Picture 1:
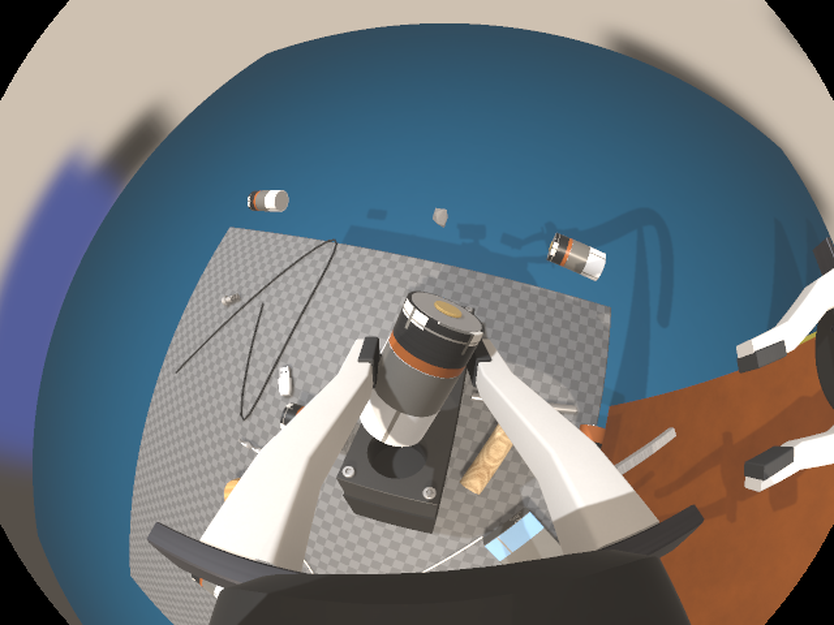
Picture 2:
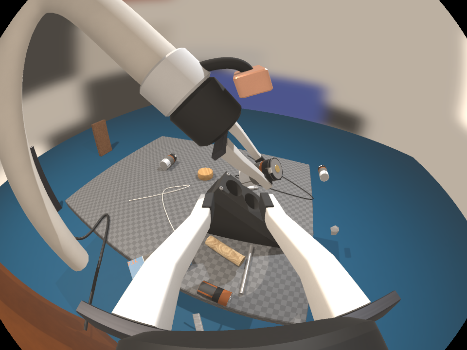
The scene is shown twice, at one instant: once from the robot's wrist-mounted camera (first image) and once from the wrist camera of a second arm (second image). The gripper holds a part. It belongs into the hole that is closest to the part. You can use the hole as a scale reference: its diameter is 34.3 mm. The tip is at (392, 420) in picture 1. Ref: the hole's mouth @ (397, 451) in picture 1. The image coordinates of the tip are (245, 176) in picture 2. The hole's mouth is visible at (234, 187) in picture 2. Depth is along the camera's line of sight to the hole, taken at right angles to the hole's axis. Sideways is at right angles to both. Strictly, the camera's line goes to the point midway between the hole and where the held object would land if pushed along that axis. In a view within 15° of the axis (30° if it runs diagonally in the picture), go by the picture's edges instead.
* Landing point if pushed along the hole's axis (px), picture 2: (234, 187)
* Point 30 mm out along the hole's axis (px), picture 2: (244, 177)
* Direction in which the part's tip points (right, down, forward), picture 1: [-0.38, 0.86, 0.34]

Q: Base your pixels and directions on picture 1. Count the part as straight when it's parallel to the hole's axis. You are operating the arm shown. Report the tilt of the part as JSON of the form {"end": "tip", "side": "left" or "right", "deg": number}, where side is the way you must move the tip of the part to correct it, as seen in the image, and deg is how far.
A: {"end": "tip", "side": "right", "deg": 23}

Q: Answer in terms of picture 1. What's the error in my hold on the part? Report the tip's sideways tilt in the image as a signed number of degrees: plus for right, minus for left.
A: -23°
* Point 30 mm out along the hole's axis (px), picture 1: (395, 423)

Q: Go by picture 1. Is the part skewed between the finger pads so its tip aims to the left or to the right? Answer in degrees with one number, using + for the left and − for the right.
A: 22

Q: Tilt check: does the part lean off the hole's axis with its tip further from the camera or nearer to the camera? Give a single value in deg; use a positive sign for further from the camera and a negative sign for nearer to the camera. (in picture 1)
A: -10

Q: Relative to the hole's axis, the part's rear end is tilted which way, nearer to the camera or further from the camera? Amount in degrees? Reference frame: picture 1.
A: 10 deg further
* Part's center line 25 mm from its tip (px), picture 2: (257, 173)
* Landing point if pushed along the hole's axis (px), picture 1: (395, 450)
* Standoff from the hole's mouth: 31 mm
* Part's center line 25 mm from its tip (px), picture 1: (412, 382)

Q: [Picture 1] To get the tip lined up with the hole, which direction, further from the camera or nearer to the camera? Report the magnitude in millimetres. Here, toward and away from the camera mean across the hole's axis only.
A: 1 mm nearer
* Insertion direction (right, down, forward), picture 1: [-0.01, 0.82, 0.57]

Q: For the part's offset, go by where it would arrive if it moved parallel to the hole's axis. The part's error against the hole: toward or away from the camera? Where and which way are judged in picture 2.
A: Away

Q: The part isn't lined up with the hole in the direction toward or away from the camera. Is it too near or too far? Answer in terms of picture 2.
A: Too far

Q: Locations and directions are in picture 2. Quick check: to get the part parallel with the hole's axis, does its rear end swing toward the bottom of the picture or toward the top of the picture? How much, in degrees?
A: 22 deg up

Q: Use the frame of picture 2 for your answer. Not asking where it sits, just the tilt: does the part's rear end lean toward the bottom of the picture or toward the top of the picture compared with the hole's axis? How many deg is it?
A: 22 deg down
